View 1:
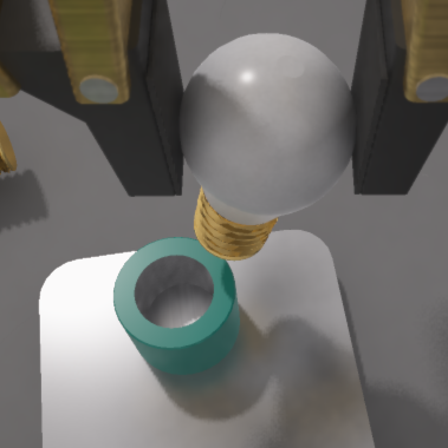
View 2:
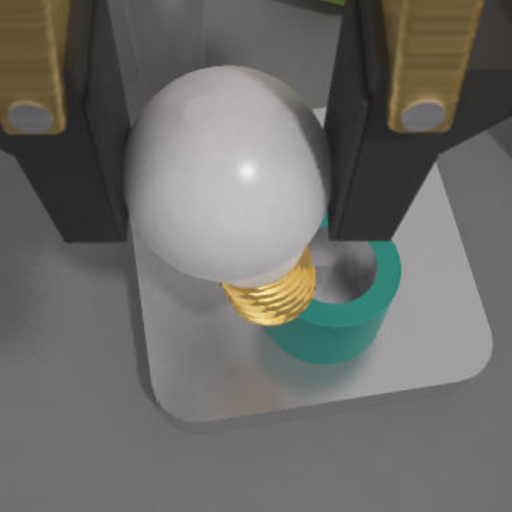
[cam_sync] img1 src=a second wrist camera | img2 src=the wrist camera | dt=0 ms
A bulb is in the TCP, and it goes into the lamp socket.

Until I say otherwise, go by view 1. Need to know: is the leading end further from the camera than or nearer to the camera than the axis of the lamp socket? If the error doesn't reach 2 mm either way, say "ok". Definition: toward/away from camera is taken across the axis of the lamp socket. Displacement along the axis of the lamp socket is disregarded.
Further

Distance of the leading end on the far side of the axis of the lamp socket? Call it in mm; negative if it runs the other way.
7.0

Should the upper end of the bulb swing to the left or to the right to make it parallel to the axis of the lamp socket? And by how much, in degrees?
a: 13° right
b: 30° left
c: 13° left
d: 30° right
c
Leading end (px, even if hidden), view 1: [230, 228]
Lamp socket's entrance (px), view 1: [174, 290]
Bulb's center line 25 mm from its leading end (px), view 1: [254, 163]
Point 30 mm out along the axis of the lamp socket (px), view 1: [151, 227]
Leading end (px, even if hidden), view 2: [272, 286]
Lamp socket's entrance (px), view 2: [333, 264]
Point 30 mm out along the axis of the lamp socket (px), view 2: [356, 177]
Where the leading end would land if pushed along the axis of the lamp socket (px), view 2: [270, 310]
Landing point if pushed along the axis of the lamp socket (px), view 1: [233, 249]

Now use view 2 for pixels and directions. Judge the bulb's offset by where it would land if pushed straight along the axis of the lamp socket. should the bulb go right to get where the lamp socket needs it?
yes
